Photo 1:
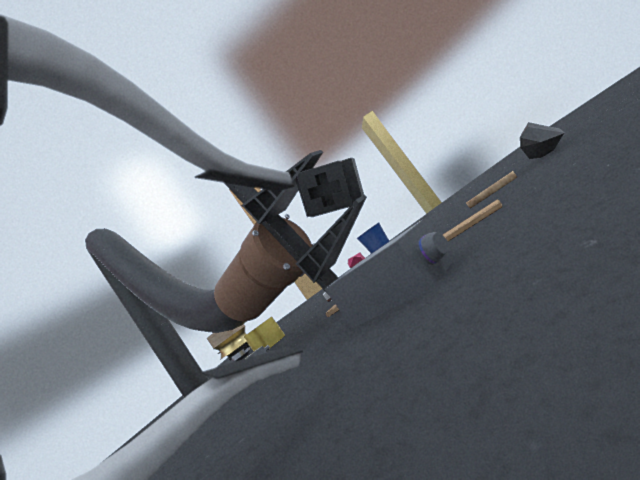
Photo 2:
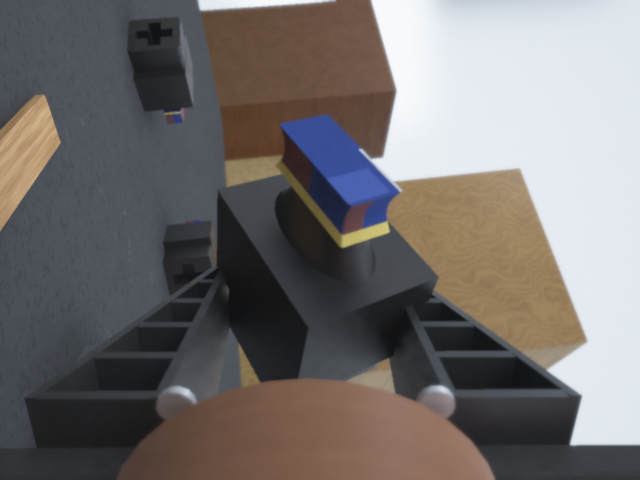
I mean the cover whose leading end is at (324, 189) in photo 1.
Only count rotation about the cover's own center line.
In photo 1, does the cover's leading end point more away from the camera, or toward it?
toward

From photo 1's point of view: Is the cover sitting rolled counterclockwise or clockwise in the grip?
clockwise
